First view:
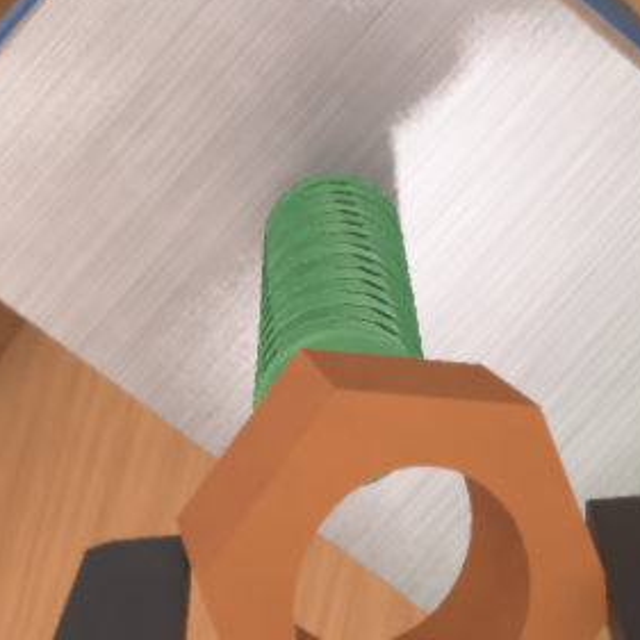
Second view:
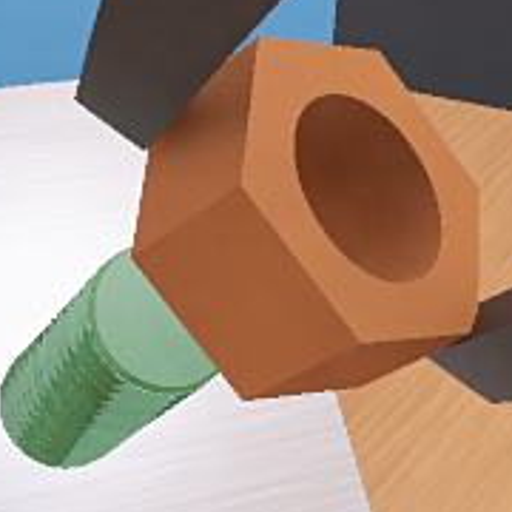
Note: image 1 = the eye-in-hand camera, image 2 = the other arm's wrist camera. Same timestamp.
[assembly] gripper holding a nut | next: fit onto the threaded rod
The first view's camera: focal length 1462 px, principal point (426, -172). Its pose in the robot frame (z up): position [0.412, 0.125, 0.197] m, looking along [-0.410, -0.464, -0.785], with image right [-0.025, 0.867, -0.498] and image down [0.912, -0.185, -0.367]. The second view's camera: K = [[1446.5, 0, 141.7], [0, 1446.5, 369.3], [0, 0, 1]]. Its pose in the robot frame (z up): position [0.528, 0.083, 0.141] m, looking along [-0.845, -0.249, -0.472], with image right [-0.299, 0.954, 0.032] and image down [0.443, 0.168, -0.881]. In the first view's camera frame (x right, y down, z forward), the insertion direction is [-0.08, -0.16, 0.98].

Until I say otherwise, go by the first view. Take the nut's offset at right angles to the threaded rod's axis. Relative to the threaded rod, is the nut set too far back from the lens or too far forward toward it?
Too far forward toward the lens, 0.8 mm.
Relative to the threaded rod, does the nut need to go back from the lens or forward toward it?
Back from the lens, 0.8 mm.
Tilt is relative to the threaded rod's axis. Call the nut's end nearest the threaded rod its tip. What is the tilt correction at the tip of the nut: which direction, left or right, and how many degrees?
Right, 12°
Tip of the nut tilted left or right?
Left
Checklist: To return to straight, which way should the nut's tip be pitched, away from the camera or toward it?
The tip should be pitched 16° toward the camera.
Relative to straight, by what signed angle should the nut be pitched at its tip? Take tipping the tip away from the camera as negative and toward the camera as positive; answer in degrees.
+16°
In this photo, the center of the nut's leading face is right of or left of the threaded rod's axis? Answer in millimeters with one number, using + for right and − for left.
1.5
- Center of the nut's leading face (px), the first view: (367, 529)
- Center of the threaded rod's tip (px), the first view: (342, 412)
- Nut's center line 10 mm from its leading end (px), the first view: (401, 576)
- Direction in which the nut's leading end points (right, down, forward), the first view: [-0.27, 0.13, 0.95]
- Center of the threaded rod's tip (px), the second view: (165, 315)
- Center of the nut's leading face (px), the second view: (256, 255)
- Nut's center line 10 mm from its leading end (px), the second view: (338, 206)
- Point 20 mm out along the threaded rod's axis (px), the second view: (248, 243)
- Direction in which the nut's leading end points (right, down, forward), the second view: [-0.61, 0.34, 0.71]
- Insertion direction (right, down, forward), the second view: [-0.34, 0.27, 0.90]
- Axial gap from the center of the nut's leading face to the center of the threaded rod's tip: 17.8 mm
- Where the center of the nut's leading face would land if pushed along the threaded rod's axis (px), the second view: (182, 317)
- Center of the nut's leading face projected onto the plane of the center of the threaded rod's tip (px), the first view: (358, 403)
